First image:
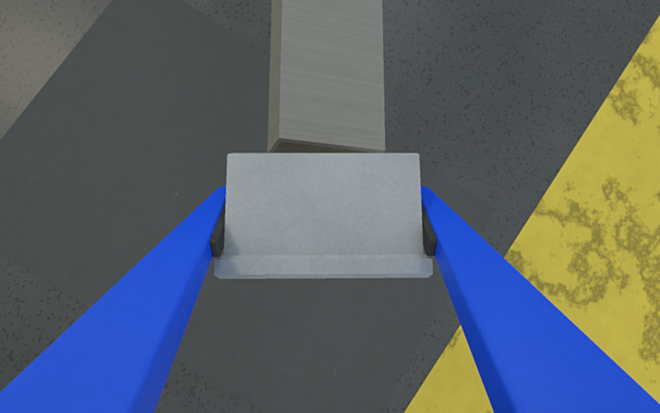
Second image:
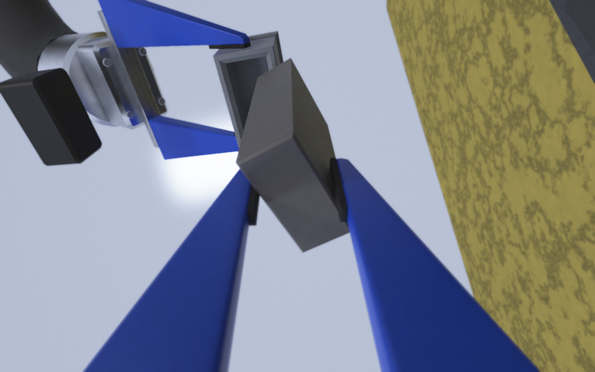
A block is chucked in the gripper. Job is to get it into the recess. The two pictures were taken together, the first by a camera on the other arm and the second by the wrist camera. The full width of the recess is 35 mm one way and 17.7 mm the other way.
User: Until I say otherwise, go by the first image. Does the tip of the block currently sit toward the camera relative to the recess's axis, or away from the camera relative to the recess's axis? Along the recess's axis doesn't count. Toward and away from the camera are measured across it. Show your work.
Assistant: The first image: tip at [325, 154], recess at [323, 167]
The second image: tip at [294, 101], recess at [254, 100]
Let g be the gap along the axis, d the offset away from the first image's camera, and s the offset to the right in the first image
s ≈ 0.5 mm
In the first image it looks 4.0 mm out along the axis: 0.97 g - 0.25 d = 4.0
In the second image it looks 16.1 mm across the axis (right is positive): 0.89 d + 0.45 s = 16.1
Solving: g = 8.7 mm, d = 17.8 mm
Answer: away

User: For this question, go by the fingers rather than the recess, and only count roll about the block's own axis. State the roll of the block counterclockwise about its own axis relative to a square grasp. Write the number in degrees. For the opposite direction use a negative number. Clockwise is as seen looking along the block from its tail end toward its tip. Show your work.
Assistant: Across its tip, its midline runs from [275, 148] to [371, 159]
Square in the fingers, that would run from [275, 155] to [377, 152]
So it's rolled about 27° counterclockwise
Answer: 27

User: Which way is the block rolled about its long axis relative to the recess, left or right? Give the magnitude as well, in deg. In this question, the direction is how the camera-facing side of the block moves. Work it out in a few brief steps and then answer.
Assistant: Across its tip, its midline runs from [275, 148] to [371, 159]
Matched to the recess, that would run from [274, 153] to [376, 154]
So it's rolled about 20° right
Answer: 20° right

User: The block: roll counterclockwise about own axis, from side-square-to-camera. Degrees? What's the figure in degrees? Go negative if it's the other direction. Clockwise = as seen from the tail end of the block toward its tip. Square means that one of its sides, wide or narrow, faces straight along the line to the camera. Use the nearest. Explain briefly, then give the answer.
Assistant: Across its tip, its midline runs from [275, 148] to [371, 159]
Square to the camera, that would run from [274, 153] to [376, 154]
So it's rolled about 20° counterclockwise
Answer: 20

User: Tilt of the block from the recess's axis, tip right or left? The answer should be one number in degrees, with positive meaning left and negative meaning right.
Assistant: 0

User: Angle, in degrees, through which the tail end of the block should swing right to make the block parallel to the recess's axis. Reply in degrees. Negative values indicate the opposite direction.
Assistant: 0

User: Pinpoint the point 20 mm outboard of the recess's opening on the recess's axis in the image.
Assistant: [323, 93]

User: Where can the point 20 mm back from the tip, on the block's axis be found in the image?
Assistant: [325, 92]

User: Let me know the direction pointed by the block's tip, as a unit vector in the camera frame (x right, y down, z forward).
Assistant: [0.00, 0.99, -0.15]

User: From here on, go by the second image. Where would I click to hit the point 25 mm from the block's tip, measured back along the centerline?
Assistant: [295, 124]

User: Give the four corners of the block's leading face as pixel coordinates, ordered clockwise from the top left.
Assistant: [260, 77], [290, 59], [325, 123], [297, 138]

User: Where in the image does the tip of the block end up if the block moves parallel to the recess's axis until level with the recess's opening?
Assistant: [293, 95]

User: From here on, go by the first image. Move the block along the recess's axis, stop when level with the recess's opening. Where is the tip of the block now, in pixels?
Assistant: [325, 181]

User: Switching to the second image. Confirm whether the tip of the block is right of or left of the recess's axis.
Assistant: right

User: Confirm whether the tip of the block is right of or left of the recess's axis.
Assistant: right

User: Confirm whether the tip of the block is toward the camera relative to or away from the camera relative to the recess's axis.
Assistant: toward

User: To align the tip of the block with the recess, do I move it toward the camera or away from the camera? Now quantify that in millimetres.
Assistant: 4.9 mm away
